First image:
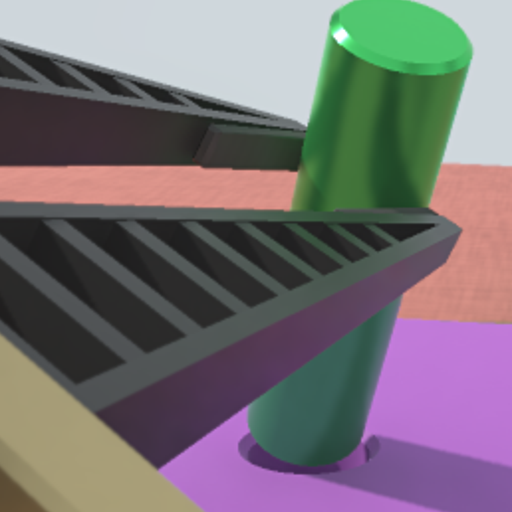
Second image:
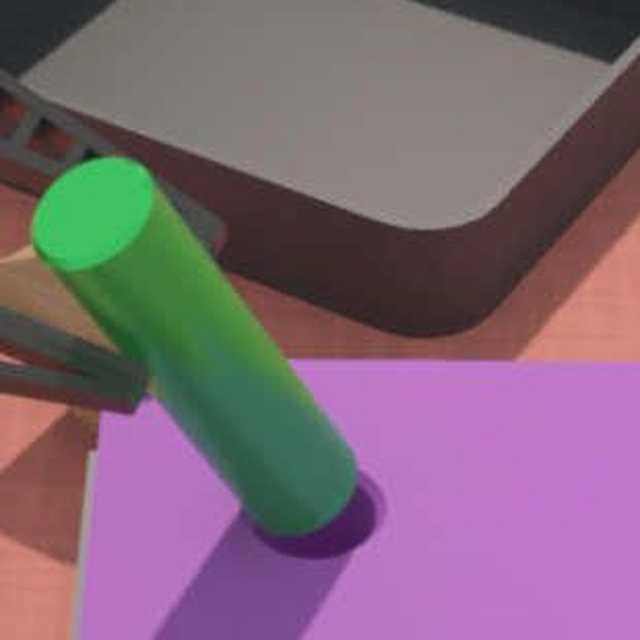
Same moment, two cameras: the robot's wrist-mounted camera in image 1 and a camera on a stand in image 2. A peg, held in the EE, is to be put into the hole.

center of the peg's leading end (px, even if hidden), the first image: (304, 424)
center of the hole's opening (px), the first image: (309, 445)
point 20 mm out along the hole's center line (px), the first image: (312, 306)
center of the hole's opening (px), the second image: (313, 507)
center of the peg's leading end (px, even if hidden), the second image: (304, 485)
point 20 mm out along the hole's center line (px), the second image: (312, 391)
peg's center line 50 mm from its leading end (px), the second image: (137, 272)
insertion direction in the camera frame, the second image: [0.03, 0.84, 0.54]
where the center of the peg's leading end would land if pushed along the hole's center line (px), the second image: (304, 504)
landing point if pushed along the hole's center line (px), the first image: (304, 448)
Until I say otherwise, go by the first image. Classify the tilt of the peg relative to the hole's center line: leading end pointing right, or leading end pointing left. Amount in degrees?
left, 9°
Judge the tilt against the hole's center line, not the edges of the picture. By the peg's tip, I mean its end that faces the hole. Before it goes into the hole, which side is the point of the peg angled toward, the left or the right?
It's angled toward the left.
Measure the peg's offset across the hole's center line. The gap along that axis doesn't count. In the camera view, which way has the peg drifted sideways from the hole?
To the left
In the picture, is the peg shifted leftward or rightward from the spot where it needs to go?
It's shifted leftward.
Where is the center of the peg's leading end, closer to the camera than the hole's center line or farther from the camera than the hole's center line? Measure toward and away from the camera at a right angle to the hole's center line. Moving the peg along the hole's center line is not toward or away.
closer
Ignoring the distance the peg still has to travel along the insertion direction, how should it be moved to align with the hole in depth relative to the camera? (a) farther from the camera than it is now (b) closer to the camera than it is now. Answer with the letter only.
a
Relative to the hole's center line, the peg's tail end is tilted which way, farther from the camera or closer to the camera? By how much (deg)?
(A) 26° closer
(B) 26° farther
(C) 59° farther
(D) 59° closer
A
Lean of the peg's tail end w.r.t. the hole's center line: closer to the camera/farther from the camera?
closer
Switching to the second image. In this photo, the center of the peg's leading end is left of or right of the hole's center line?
left
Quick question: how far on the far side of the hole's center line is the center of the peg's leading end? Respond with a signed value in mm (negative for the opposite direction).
0
